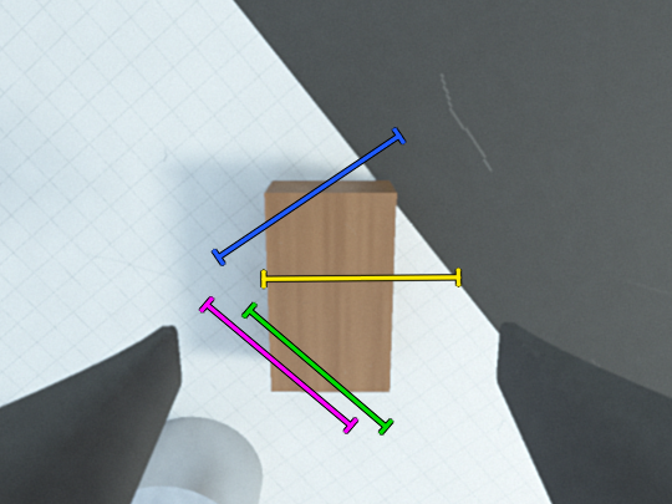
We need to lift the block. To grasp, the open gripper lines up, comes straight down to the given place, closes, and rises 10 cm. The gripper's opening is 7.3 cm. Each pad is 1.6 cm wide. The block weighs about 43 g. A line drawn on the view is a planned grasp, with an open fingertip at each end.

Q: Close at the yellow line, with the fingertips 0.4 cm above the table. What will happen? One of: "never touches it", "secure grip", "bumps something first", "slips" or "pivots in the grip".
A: secure grip
